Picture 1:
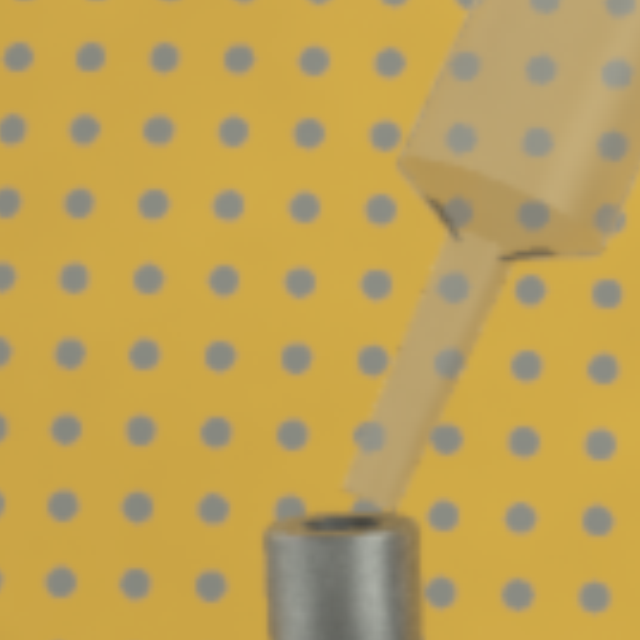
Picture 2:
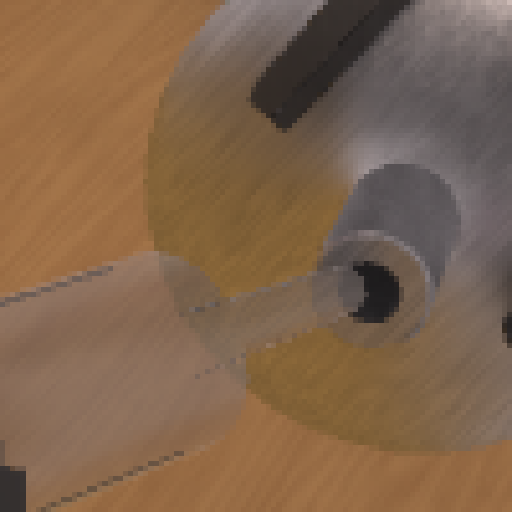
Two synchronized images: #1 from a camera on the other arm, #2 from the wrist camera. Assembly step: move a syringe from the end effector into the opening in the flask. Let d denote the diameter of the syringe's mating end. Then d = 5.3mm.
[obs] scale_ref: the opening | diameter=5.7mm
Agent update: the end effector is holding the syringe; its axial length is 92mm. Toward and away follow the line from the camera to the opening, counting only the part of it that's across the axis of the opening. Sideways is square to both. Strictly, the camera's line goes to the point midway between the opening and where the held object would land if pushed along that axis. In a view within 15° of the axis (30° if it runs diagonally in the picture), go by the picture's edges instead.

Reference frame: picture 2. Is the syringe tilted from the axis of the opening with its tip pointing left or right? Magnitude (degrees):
27.1 degrees right
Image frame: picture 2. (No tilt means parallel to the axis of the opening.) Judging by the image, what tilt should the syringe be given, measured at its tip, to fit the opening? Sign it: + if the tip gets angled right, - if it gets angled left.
-27.1°
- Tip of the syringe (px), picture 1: (368, 500)
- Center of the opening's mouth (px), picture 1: (340, 523)
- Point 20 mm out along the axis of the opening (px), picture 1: (331, 241)
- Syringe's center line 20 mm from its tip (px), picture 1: (481, 246)
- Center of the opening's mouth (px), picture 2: (369, 292)
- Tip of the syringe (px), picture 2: (345, 288)
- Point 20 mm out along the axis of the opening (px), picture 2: (330, 380)
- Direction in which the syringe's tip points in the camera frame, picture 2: [0.68, -0.26, 0.68]
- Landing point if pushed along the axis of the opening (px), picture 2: (348, 282)
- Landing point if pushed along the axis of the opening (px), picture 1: (369, 521)
